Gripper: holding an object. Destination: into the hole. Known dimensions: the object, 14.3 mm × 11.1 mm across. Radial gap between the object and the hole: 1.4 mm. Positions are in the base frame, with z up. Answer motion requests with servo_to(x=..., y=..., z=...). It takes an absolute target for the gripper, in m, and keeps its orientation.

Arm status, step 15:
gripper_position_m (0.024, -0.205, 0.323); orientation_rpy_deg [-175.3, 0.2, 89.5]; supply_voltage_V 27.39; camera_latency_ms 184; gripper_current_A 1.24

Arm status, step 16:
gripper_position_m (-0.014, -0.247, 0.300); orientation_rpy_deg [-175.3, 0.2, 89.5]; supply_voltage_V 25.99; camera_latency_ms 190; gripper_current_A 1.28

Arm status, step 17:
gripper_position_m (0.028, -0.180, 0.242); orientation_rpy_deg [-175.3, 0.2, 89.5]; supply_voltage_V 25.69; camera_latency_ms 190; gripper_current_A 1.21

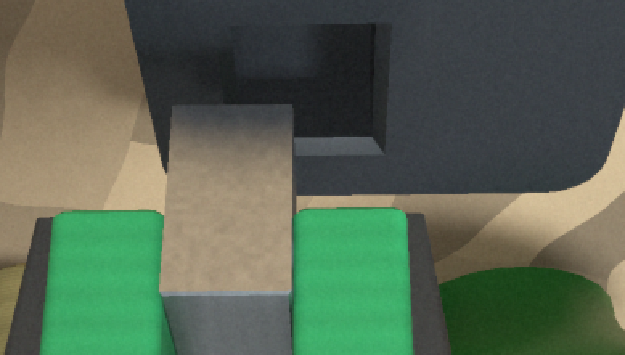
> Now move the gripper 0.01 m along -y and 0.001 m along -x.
servo_to(x=0.027, y=-0.190, z=0.242)

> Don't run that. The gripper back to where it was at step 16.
servo_to(x=-0.014, y=-0.247, z=0.300)

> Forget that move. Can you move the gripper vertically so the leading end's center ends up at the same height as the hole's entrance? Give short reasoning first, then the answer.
Now at (0.028, -0.180, 0.242)
Move by (0.000, 0.000, -0.007)
x: 0.028 + 0.000 = 0.028
y: -0.180 + 0.000 = -0.180
z: 0.242 - 0.007 = 0.235
=> servo_to(x=0.028, y=-0.180, z=0.235)
